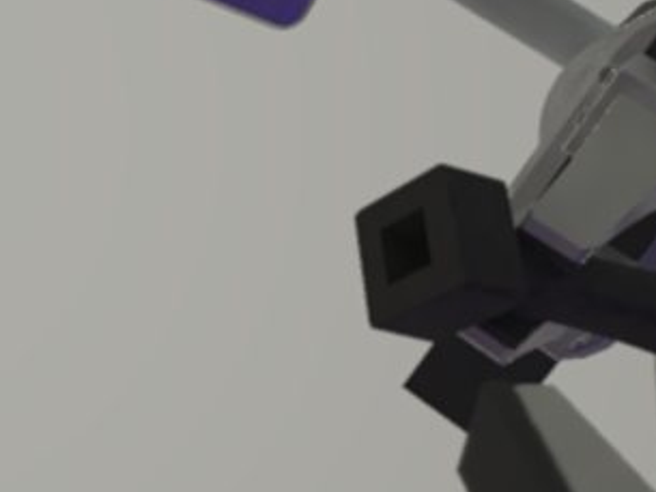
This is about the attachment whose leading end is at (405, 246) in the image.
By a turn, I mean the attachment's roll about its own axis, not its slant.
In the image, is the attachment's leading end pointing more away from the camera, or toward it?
Toward
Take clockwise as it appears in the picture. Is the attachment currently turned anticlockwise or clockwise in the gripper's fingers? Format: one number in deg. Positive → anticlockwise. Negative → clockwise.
-30
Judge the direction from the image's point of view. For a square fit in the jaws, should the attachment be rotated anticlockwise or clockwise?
Anticlockwise
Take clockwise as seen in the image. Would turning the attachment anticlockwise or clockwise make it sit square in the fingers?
Anticlockwise
